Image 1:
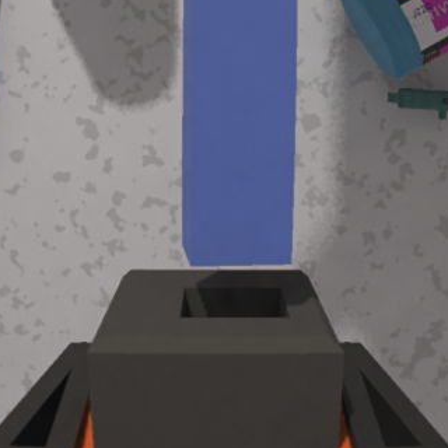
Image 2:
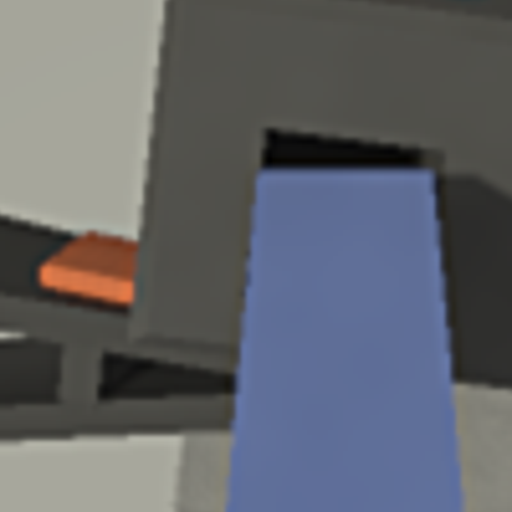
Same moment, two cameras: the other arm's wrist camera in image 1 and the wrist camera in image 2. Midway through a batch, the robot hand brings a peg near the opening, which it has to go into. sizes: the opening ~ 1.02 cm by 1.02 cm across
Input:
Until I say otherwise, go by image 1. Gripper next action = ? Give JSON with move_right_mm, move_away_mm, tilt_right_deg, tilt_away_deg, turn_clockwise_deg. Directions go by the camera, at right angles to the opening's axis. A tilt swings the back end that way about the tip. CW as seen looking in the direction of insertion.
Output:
{"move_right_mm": 0.0, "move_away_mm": 0.0, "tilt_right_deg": -1, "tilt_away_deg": 0, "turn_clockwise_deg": 7}
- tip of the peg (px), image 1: [234, 254]
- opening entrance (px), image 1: [233, 301]
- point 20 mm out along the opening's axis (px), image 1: [234, 97]
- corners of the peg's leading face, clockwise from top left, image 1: [182, 245], [271, 243], [291, 264], [190, 266]
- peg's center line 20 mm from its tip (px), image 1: [236, 46]
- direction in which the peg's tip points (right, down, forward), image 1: [-0.01, 0.97, 0.23]
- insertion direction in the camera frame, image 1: [0.00, 0.97, 0.24]
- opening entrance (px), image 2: [344, 224]
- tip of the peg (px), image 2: [344, 252]
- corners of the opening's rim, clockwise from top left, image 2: [265, 127], [446, 150], [420, 319], [243, 297]
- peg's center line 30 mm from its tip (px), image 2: [344, 480]
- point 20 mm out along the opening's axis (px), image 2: [342, 353]
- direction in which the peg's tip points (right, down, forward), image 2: [0.01, -0.47, 0.88]
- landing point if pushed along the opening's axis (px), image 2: [344, 224]
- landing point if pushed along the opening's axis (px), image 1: [233, 301]
